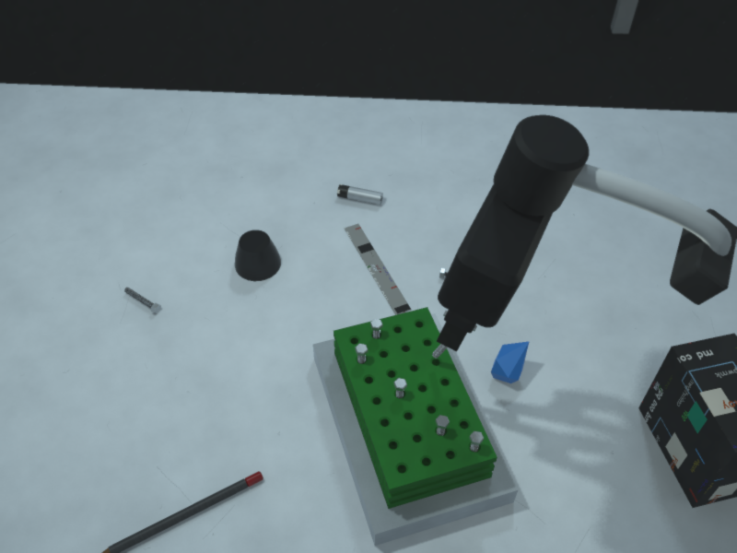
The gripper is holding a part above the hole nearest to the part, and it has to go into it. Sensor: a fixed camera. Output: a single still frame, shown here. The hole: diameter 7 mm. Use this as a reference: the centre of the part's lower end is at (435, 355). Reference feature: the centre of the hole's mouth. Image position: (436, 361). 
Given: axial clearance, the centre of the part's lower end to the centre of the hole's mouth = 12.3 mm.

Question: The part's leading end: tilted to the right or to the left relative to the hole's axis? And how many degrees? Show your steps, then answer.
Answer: Leading end at (435, 355)
10 mm back along its center line: (440, 349)
If it were straight, that would be at (436, 348)
The difference has a component of 4.2 px to the right
At about 1.23 px/mm, that's 4.2 / 1.23 = 3.4 mm
Its top leans asin(3.4 / 10) = 20° that way, so its leading end points to the left
=> left, 20°
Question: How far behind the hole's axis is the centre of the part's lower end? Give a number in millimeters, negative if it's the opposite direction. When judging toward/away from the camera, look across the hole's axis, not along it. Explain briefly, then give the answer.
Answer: Leading end at (435, 355), hole at (436, 361)
Gap along the axis ≈ 12.3 mm
Pushed straight in, it lands at (434, 363)
Its miss has a component of 2.3 px toward the viewer
Scale that way ≈ 0.99 px/mm
Offset = 2.3 / 0.99 = 2.3 mm
=> -2.3
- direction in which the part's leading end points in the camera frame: [-0.33, 0.51, 0.80]
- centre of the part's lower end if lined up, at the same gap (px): (437, 353)
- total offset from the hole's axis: 2.7 mm
